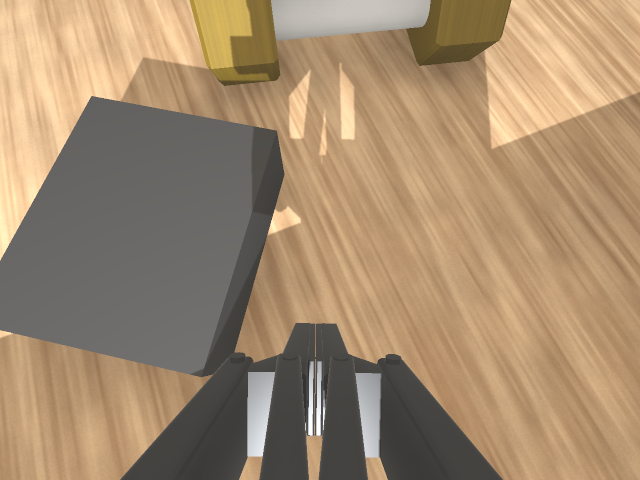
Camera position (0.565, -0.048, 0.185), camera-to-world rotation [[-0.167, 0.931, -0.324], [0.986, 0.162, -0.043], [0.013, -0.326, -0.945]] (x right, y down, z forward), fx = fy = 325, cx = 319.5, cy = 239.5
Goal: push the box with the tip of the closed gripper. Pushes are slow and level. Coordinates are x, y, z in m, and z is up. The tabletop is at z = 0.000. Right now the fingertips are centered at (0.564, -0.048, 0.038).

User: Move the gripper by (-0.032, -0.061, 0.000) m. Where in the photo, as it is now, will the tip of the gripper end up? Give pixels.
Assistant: (198, 257)

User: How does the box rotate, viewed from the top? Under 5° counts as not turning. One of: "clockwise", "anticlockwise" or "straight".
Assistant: straight
